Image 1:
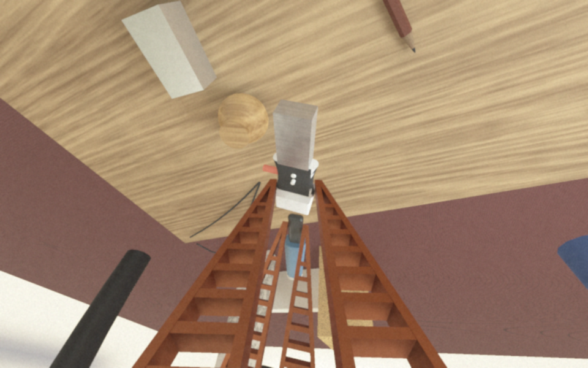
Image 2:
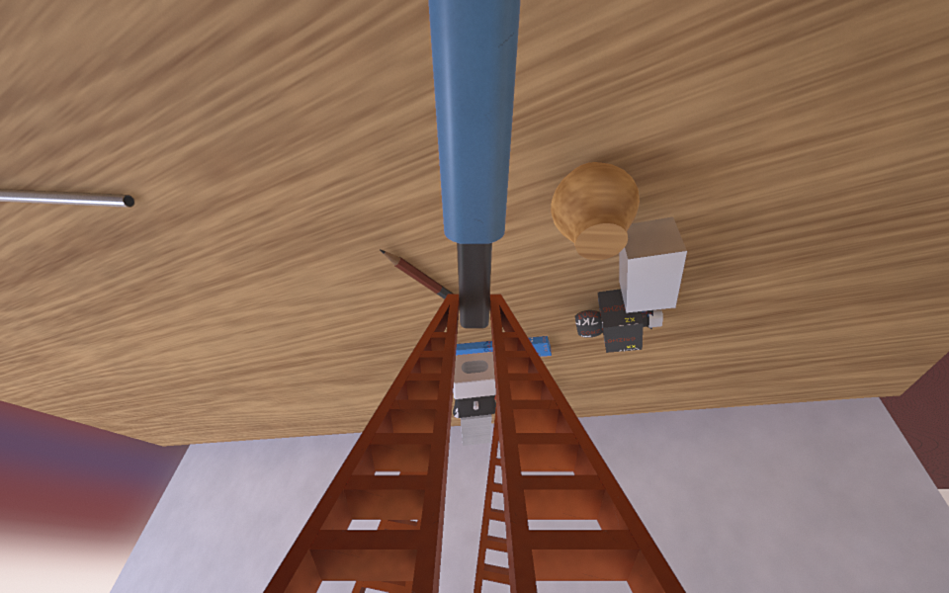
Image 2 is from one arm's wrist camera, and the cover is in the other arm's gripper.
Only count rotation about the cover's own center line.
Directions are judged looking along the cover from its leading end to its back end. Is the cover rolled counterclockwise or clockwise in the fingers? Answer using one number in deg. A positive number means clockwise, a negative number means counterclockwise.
-16
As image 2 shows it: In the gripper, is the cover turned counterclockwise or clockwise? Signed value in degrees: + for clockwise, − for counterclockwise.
-16
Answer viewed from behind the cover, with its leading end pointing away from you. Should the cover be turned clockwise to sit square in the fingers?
no
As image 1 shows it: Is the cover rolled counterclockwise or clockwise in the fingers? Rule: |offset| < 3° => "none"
clockwise
